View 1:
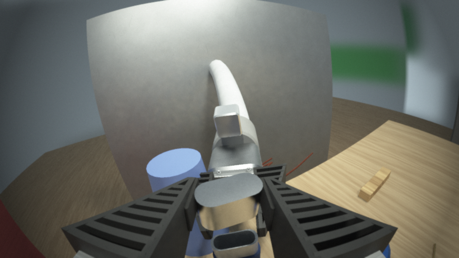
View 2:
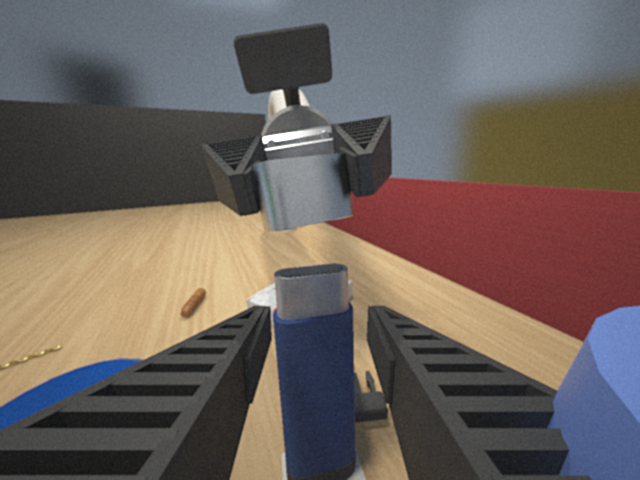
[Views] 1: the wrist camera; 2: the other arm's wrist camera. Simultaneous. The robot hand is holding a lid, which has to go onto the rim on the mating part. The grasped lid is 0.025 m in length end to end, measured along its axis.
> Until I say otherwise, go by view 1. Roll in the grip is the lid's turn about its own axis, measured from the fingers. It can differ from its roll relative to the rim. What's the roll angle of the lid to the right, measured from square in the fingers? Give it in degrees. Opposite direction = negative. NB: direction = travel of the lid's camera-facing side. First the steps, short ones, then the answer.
Across its leading end, its midline runs from (200, 221) to (256, 204)
Square in the fingers, that would run from (199, 213) to (259, 213)
So it's rolled about 21° to the right
So: +21
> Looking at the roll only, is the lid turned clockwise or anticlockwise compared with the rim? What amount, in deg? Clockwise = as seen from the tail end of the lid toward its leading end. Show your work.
Across its leading end, its midline runs from (200, 221) to (256, 204)
Matched to the rim, that would run from (199, 216) to (258, 209)
So it's rolled about 12° anticlockwise
So: anticlockwise, 12°
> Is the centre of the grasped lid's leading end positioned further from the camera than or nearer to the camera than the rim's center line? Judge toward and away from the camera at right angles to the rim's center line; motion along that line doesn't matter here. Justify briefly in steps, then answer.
View 1: leading end at (229, 213), rim at (234, 240)
View 2: leading end at (310, 222), rim at (311, 270)
Let g be the gap along the axis, d the offset away from view 1's camera, and s the offset to the right in view 1
s ≈ 0.4 mm
In view 1 it looks 17.8 mm out along the axis: 0.49 g + 0.87 d = 17.8
In view 2 it looks 19.9 mm out along the axis: 0.94 g - 0.34 d - 0.05 s = 19.9
Solving: g = 23.8 mm, d = 7.1 mm
So: further
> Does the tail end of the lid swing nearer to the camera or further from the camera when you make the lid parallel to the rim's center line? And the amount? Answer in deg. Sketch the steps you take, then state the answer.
If it were straight, the lid would be seen about 38° from end-on
It's seen about 35° from end-on
Its tail end leans 38 - 35 = 3° nearer to the camera, so its leading end points further from the camera
So: further, 3°
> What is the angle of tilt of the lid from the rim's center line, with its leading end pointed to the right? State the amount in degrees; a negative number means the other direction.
-6
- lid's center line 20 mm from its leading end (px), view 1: (229, 194)
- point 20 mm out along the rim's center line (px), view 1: (231, 225)
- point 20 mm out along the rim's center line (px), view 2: (309, 228)
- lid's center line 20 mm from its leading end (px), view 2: (302, 173)
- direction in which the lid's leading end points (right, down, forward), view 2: [0.16, 0.98, 0.16]
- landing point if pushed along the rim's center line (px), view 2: (313, 276)
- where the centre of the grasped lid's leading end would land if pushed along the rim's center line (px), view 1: (233, 232)
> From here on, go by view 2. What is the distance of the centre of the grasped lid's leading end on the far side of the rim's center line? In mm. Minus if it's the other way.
-7.1
